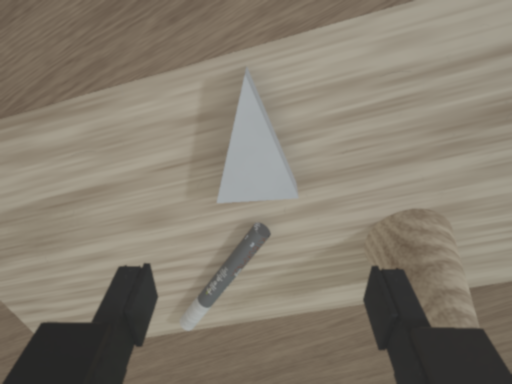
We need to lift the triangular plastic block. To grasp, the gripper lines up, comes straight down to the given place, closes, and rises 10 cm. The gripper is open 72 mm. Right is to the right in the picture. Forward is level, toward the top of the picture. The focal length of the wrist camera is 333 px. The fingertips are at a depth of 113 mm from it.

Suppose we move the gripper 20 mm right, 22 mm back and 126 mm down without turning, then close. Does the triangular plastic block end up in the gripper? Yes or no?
No

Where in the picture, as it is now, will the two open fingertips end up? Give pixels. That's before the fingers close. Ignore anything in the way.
[238, 164] and [342, 164]

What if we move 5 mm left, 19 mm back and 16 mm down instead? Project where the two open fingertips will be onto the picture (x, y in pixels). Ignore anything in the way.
[161, 281] and [336, 283]

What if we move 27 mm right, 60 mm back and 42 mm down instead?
[243, 298] and [377, 300]

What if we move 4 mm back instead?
[156, 288] and [364, 290]

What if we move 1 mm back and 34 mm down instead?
[176, 220] and [345, 222]
